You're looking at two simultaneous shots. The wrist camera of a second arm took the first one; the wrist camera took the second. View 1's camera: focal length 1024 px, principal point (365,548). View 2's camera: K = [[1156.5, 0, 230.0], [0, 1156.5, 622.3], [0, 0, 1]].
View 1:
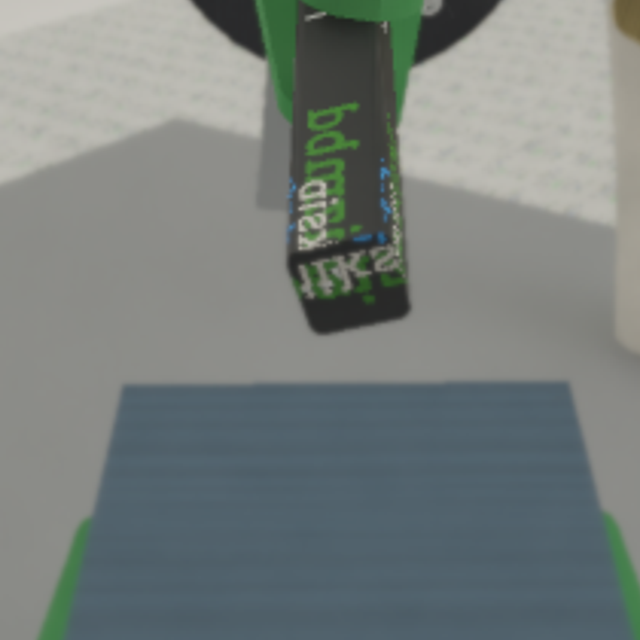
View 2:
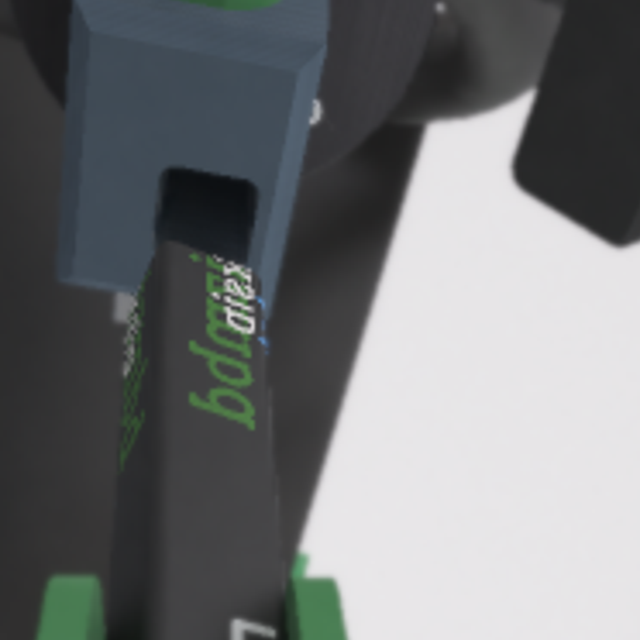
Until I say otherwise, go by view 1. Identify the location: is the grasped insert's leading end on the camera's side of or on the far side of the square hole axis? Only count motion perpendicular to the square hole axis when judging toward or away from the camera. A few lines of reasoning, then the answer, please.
View 1: tip at (349,286), square hole at (299,459)
View 2: tip at (193,303), square hole at (204,220)
Let g be the gap along the axis, d the offset away from view 1's camera, and s the offset to the right in view 1
s ≈ 4.5 mm
In view 1 it looks 17.8 mm out along the axis: 0.67 g - 0.74 d + 0.03 s = 17.8
In view 2 it looks 0.4 mm across the axis (right is positive): -1.0 d - 0.06 s = 0.4
Solving: g = 25.6 mm, d = -0.7 mm
Answer: camera's side
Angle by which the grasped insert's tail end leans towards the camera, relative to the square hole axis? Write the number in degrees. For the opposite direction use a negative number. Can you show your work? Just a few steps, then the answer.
Tip at (349,286)
50 mm back along its center line: (345,45)
If it were straight, that would be at (346,82)
The difference has a component of 37.7 px towards the camera
At about 7.7 px/mm, that's 37.7 / 7.7 = 4.9 mm
Its tail end leans asin(4.9 / 50) = 6° that way, so its tip points away from the camera
Answer: 6
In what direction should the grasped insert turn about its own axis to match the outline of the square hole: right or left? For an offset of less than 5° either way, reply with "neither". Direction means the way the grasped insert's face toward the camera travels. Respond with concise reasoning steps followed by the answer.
Across its tip, its midline runs from (297,298) to (402,275)
Matched to the square hole, that would run from (295,287) to (403,286)
So it's rolled about 14° left
Answer: right
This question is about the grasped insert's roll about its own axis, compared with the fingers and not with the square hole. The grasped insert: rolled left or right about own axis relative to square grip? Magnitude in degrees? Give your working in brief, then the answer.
Across its tip, its midline runs from (297,298) to (402,275)
Square in the fingers, that would run from (295,281) to (403,292)
So it's rolled about 22° left
Answer: 22° left
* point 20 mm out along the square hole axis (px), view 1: (304,323)
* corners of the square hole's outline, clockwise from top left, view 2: (160,163), (262,182), (245,274), (149,256)
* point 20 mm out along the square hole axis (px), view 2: (187,310)
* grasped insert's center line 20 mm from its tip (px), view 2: (193,426)
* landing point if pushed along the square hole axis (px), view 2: (214,185)
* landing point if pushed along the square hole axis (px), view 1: (352,454)
